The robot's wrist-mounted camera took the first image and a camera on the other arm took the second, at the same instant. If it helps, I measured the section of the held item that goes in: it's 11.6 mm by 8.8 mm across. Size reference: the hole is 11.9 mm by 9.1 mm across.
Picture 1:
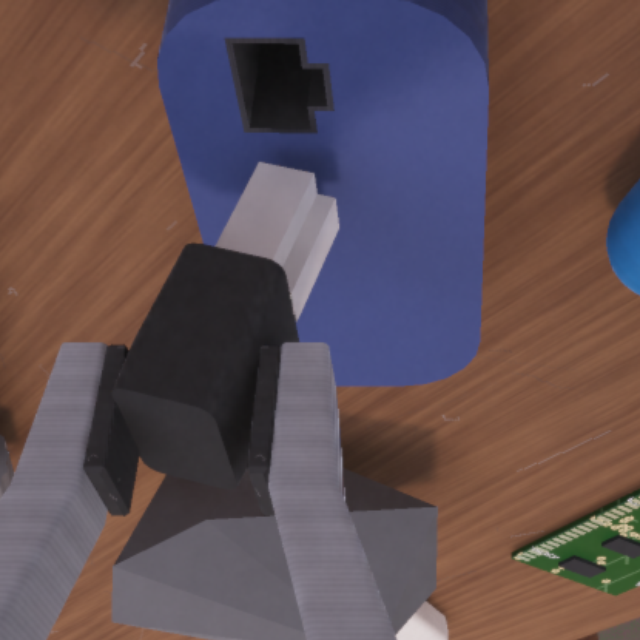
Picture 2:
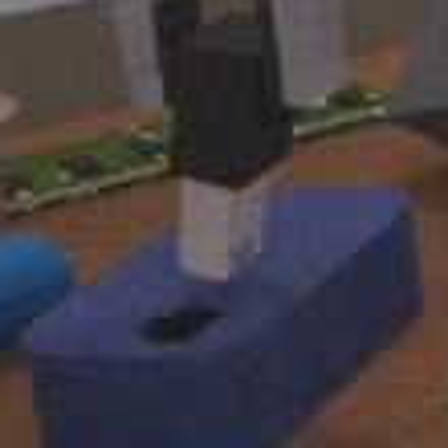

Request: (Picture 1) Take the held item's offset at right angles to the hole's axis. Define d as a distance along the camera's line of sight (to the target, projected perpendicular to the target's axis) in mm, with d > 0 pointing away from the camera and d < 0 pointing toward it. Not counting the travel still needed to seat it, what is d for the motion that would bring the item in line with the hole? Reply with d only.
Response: -13.3

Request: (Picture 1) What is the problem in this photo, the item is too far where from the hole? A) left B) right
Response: B

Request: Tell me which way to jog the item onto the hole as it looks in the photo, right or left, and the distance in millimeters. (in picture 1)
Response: Left, 3.7 millimeters

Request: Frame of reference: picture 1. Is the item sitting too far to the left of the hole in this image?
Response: No

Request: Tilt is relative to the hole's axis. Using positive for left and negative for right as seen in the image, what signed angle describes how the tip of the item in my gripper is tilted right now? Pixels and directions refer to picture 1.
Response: -15°

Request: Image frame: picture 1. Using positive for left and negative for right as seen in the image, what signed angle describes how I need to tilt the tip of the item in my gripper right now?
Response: 15°
